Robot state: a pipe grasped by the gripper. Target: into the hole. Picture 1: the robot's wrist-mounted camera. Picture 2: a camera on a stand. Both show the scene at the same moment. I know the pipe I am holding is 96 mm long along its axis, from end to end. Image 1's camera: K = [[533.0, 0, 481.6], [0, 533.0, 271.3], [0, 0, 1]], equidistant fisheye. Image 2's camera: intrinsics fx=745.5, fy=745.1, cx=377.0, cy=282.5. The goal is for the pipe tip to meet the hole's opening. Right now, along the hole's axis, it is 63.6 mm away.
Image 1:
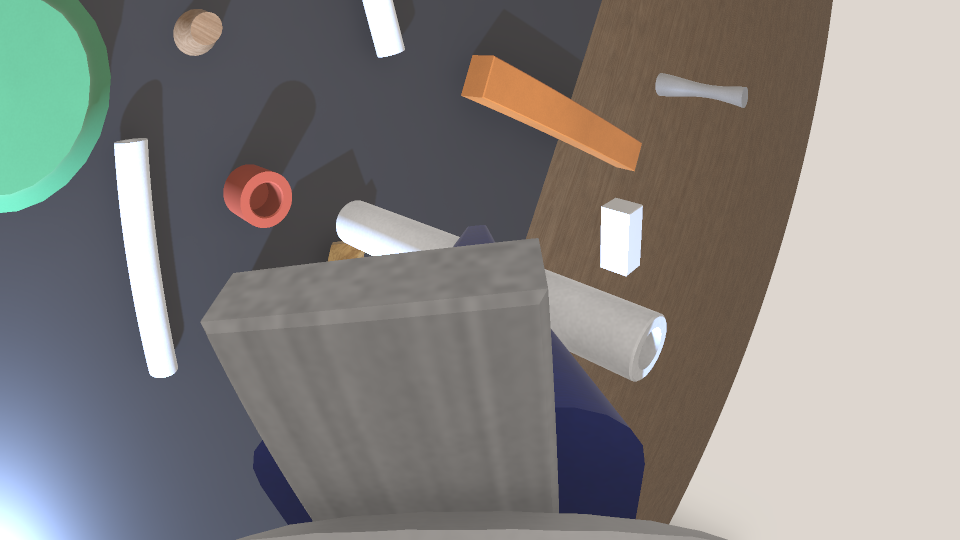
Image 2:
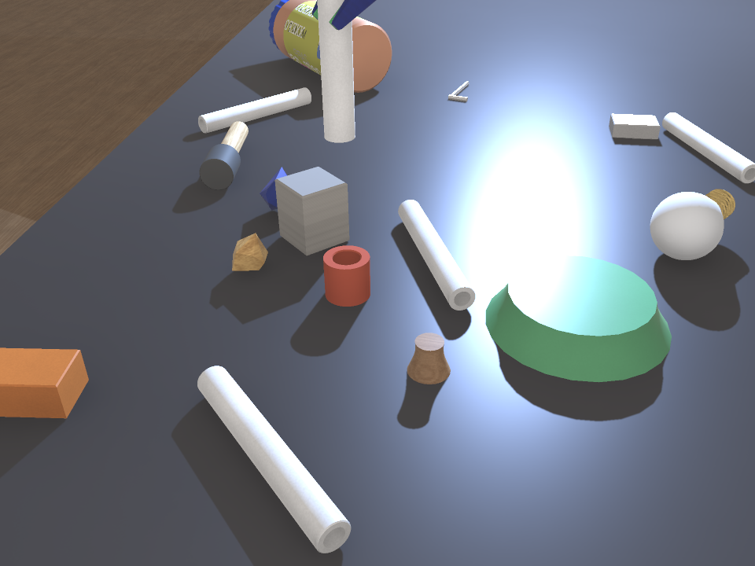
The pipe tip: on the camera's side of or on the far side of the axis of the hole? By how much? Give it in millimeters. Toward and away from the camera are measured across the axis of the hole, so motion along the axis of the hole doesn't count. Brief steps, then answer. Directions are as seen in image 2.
Image 2: leading end at (339, 136), hole at (346, 257)
Image 1: leading end at (355, 222), hole at (266, 200)
Let g be the gap along the axis, d the offset away from image 2's camera, and s the offset to the right in image 2
s ≈ -0.8 mm
In image 2 it looks 51.7 mm out along the axis: 0.86 g + 0.51 d = 51.7
In image 1 it looks -5.5 mm across the axis (down is positive): 0.93 d + 0.37 s = -5.5
Solving: g = 63.4 mm, d = -5.6 mm
Answer: 5.6 mm to the camera's side
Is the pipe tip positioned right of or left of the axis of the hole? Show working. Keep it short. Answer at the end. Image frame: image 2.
Leading end at (339, 136), hole at (346, 257)
Gap along the axis ≈ 63.6 mm
Pushed straight in, it lands at (345, 263)
Its miss has a component of 1.7 px left
Scale that way ≈ 2.09 px/mm
Offset = 1.7 / 2.09 = 0.8 mm
Answer: left
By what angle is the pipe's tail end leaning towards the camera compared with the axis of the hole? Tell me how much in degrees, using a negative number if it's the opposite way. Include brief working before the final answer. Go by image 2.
Leading end at (339, 136)
50 mm back along its center line: (335, 16)
If it were straight, that would be at (335, 16)
The difference has a component of 0.0 px away from the camera
At about 0.61 px/mm, that's 0.0 / 0.61 = 0.0 mm
Its tail end leans asin(0.0 / 50) = 0° that way
Answer: 0
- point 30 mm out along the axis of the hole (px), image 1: (300, 216)
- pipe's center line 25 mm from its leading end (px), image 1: (406, 244)
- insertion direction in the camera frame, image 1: [-0.71, -0.30, 0.64]
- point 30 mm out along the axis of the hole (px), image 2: (344, 201)
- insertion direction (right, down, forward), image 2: [0.01, 0.84, 0.54]
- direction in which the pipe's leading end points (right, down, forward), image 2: [0.01, 0.84, 0.54]
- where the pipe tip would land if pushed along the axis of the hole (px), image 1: (270, 185)
